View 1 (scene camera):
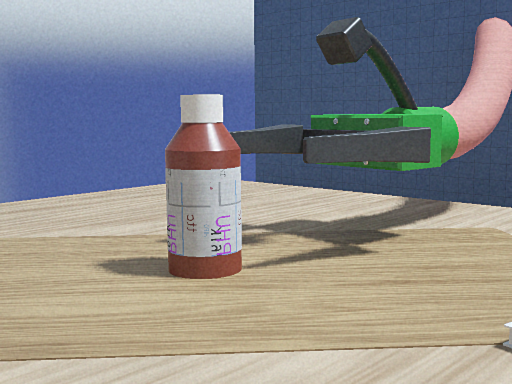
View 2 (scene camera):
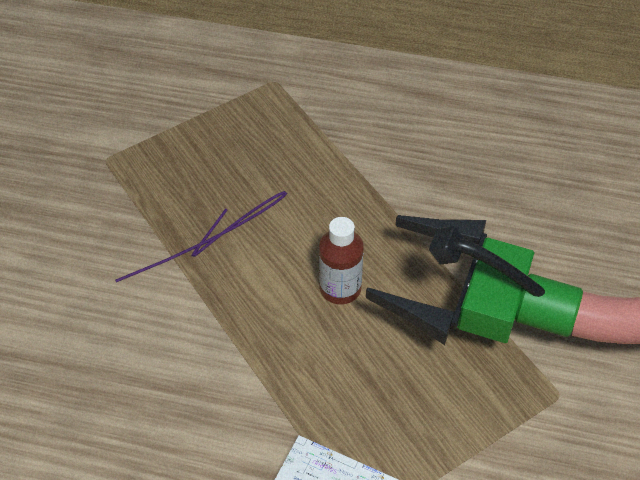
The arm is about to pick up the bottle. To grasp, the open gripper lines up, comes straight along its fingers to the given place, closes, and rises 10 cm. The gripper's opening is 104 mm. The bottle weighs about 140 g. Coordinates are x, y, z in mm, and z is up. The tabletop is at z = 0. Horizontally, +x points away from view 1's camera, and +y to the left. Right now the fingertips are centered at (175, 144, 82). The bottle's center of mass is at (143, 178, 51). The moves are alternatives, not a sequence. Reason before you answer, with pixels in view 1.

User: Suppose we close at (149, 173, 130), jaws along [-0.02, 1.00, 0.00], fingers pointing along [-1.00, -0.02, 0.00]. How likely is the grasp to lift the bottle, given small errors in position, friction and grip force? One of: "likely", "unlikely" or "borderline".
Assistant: Open fingertips: (131, 79) and (285, 78)
Their height above the table: 130 mm
Way in: clear.
Between the pads: nothing. They close 2 mm to the side of it.
Answer: unlikely

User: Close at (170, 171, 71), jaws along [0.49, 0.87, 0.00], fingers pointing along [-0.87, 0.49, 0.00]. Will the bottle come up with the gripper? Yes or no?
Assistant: Open fingertips: (159, 161) and (280, 166)
Their height above the table: 71 mm
Way in: clear.
Between the pads: nothing. They close 2 mm short of it.
Answer: No
